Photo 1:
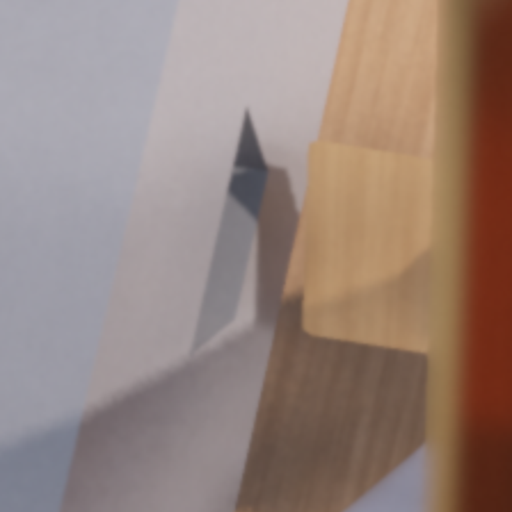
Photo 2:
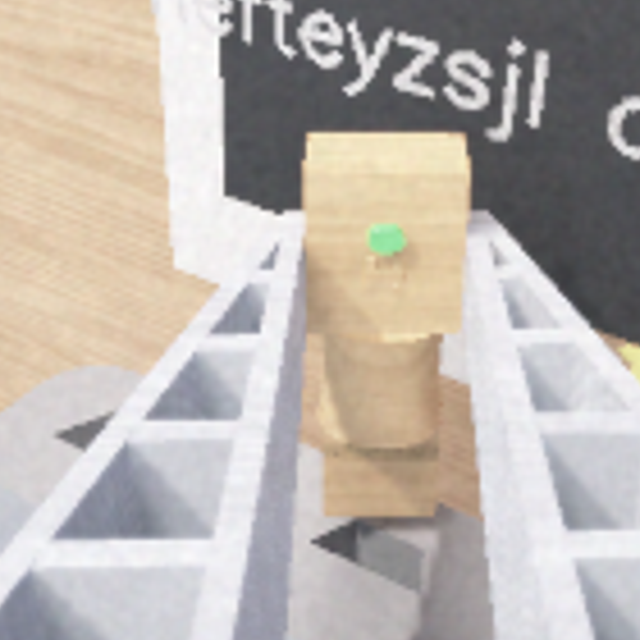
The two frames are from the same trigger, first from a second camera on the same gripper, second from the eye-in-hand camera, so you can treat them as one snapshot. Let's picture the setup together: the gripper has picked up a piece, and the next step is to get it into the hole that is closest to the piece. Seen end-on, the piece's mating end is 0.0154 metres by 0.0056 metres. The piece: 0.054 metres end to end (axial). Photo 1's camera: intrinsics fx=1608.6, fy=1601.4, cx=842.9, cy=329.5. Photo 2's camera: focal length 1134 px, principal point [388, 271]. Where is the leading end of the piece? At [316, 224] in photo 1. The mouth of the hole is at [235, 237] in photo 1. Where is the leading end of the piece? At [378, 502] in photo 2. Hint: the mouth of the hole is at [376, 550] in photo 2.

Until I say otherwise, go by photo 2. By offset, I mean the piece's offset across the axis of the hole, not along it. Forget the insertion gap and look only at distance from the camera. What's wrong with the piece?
Too far from the camera.

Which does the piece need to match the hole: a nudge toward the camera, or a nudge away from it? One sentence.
It needs a nudge toward the camera.

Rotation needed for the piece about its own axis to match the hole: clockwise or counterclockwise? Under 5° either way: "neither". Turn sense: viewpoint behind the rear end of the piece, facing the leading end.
clockwise

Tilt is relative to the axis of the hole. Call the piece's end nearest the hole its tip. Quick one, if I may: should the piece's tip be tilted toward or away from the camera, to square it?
Away

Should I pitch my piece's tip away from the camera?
Yes.

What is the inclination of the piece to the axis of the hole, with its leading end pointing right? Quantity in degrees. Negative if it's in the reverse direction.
0

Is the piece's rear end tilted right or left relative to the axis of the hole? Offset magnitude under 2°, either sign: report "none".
none
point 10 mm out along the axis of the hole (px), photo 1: [375, 263]
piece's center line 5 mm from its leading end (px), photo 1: [384, 235]
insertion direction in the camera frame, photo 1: [-0.98, -0.18, -0.02]
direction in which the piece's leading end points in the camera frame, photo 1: [-0.99, -0.16, -0.06]
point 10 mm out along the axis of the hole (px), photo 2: [378, 497]
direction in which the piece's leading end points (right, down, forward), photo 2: [-0.02, 0.86, 0.51]
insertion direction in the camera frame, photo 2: [-0.03, 0.84, 0.55]
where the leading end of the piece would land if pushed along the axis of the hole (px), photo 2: [378, 523]
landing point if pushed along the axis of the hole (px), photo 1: [263, 214]

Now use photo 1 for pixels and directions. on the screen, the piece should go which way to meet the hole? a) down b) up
a
